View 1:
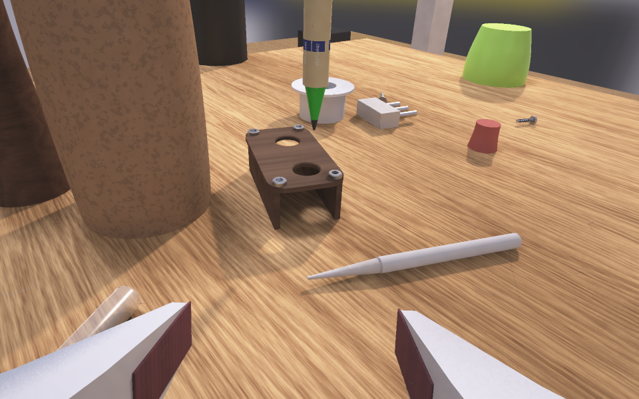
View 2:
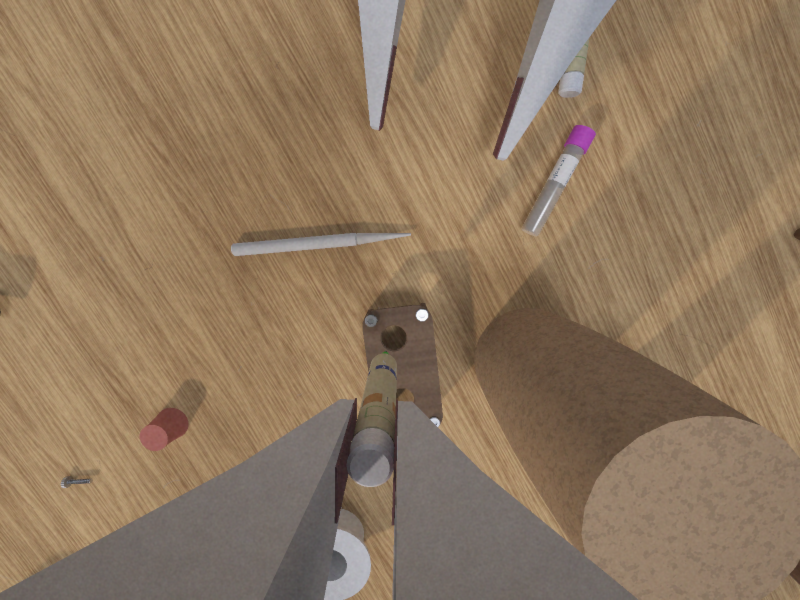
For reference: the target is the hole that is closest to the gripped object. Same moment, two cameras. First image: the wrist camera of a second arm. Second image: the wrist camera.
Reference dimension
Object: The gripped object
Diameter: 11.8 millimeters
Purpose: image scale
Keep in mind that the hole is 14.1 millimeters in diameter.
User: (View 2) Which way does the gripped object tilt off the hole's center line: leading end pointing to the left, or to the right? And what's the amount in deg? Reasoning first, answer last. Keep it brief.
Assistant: Leading end at [385, 351]
50 mm back along its center line: [380, 390]
If it were straight, that would be at [380, 390]
The difference has a component of 0.0 px to the right
At about 2.68 px/mm, that's 0.0 / 2.68 = 0.0 mm
Its tail end leans asin(0.0 / 50) = 0° that way
Final answer: 0 degrees

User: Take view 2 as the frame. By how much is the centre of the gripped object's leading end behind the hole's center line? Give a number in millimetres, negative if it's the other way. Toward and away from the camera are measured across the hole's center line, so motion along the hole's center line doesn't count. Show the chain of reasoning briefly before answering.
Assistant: View 2: leading end at [385, 351], hole at [394, 338]
View 1: leading end at [314, 129], hole at [306, 168]
Let g be the gap along the axis, d the offset away from view 2's camera, and s the offset to the right in view 2
s ≈ -3.6 mm
In view 2 it looks 7.1 mm out along the axis: 0.25 g + 0.97 d + 0.03 s = 7.1
In view 1 it looks 19.1 mm out along the axis: 0.89 g + 0.46 d - 0.04 s = 19.1
Solving: g = 20.1 mm, d = 2.2 mm
Final answer: 2.2

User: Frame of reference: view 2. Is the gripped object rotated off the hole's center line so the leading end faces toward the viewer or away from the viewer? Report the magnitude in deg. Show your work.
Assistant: Leading end at [385, 351]
50 mm back along its center line: [380, 390]
If it were straight, that would be at [380, 390]
The difference has a component of 0.0 px toward the viewer
At about 2.54 px/mm, that's 0.0 / 2.54 = 0.0 mm
Its tail end leans asin(0.0 / 50) = 0° that way
Final answer: 0 degrees
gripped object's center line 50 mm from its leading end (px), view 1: [317, 18]
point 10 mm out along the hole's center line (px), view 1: [306, 150]
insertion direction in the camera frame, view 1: [-0.04, 0.85, 0.52]
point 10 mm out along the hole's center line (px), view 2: [393, 342]
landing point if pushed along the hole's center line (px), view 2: [387, 341]
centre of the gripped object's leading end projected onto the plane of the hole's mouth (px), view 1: [312, 166]

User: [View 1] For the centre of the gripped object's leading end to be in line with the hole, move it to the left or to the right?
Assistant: left
